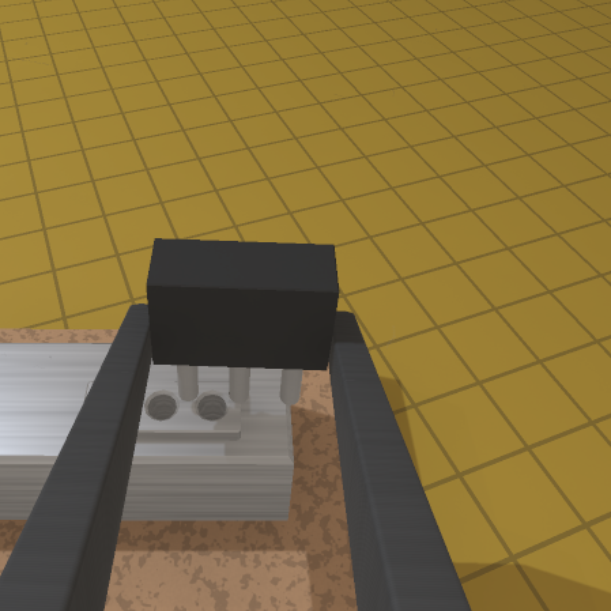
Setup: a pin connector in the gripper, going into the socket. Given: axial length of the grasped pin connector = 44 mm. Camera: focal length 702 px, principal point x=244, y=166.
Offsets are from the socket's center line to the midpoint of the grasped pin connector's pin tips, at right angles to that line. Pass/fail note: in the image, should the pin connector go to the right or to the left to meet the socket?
To the left

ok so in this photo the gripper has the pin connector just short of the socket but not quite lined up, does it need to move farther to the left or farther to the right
farther to the left

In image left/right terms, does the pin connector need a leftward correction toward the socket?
Yes

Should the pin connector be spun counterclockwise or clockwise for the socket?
Counterclockwise

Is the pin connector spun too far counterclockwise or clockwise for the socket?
Clockwise
